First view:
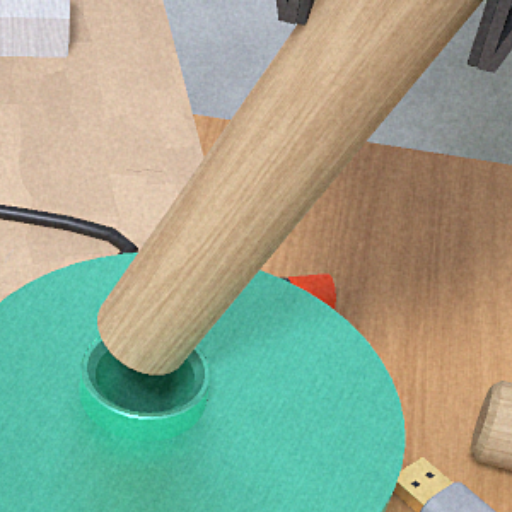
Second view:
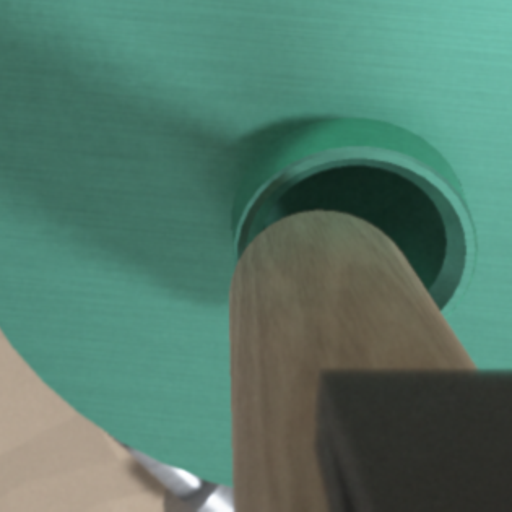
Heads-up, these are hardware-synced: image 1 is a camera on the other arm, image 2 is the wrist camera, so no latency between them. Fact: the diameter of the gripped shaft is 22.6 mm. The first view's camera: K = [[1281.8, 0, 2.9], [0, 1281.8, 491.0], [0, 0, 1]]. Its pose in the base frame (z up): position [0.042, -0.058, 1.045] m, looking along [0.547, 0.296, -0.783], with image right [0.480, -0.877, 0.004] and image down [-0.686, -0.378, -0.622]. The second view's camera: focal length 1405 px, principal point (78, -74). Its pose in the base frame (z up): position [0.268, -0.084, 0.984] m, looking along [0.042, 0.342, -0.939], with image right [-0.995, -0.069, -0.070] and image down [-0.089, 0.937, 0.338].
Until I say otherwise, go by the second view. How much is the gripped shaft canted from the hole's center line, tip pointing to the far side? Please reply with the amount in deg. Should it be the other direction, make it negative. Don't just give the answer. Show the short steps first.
Tip at (322, 301)
20 mm back along its center line: (335, 344)
If it were straight, that would be at (339, 410)
The difference has a component of 57.5 px to the near side
At about 7.78 px/mm, that's 57.5 / 7.78 = 7.4 mm
Its back end leans asin(7.4 / 20) = 22° that way, so its tip points to the far side
Answer: 22
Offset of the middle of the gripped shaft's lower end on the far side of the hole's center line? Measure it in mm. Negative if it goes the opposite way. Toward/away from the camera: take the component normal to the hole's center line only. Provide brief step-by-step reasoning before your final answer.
The second view: tip at (322, 301), hole at (355, 255)
The first view: tip at (138, 338), hole at (145, 369)
Let g be the gap along the axis, d the offset away from the second view's camera, and s the offset to the right in the second view
s ≈ -5.0 mm
In the second view it looks 4.7 mm out along the axis: 0.55 g + 0.84 d + 0.02 s = 4.7
In the first view it looks 6.8 mm out along the axis: 0.7 g + 0.04 d - 0.71 s = 6.8
Solving: g = 4.5 mm, d = 2.8 mm
Answer: 2.8
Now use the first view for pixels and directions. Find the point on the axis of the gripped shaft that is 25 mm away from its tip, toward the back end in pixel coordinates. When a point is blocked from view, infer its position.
(190, 270)
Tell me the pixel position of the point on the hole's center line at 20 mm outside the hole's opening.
(154, 305)
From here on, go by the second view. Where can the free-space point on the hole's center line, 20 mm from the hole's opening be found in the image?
(376, 356)
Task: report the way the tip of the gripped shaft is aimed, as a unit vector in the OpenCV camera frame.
[0.10, 0.04, 0.99]
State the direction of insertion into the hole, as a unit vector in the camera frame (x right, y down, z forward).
[0.07, -0.34, 0.94]
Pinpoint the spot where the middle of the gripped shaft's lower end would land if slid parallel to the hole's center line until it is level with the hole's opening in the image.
(318, 280)
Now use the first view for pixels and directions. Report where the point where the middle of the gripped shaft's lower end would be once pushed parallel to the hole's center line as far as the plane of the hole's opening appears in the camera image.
(137, 352)
